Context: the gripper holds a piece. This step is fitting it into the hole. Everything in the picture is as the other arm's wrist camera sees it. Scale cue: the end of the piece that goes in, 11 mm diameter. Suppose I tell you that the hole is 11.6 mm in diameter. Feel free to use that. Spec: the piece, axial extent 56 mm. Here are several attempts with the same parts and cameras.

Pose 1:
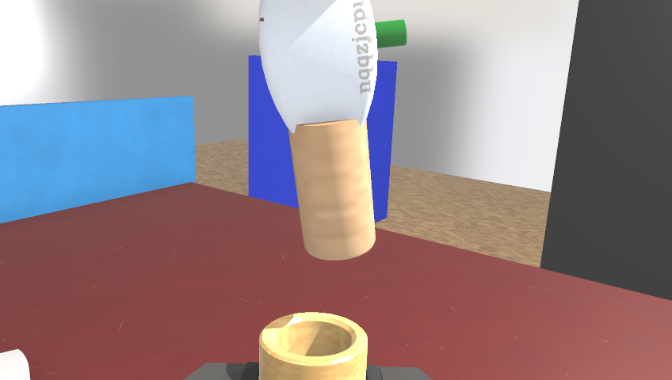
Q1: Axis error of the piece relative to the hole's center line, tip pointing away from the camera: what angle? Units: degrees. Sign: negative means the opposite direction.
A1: 10
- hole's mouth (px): (313, 334)

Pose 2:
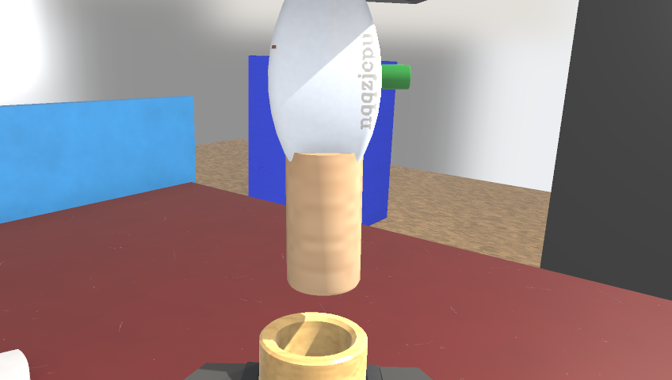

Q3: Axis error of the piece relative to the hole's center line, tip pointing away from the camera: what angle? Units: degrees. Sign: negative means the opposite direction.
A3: 2
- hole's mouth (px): (313, 334)

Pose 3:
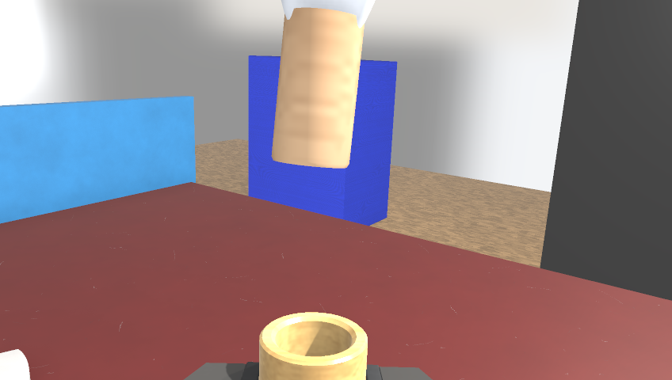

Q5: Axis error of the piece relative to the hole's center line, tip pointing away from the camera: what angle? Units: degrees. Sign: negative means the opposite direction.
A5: -5
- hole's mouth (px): (313, 334)

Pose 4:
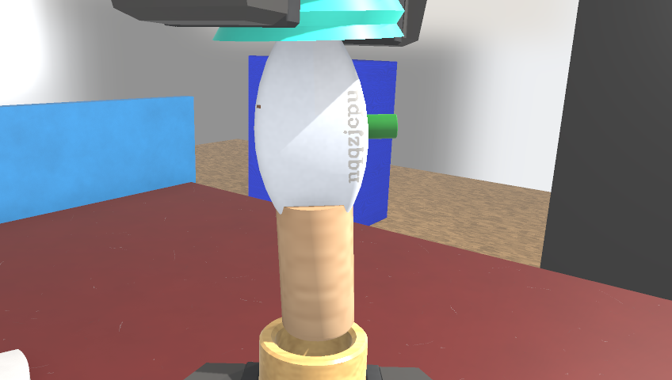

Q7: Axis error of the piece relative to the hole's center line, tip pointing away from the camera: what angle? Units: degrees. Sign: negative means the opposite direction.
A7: 5
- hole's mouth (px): (313, 334)

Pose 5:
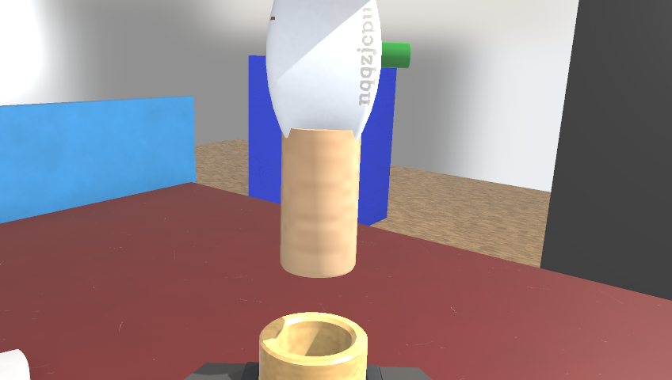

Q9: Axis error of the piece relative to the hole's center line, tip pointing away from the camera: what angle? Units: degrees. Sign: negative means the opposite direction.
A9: 0
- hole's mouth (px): (313, 334)

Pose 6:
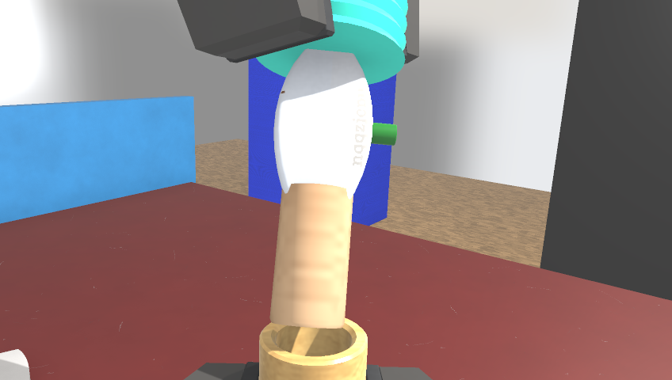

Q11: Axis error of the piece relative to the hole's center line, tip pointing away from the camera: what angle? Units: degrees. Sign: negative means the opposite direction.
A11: -23
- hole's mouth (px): (313, 334)

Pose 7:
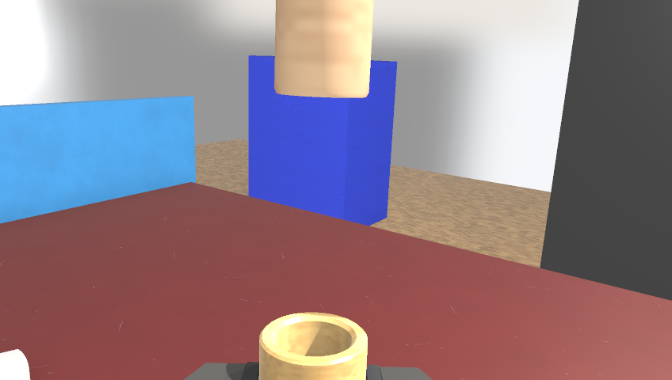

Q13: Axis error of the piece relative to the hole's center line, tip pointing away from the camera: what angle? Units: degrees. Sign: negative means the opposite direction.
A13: 0
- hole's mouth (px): (313, 334)
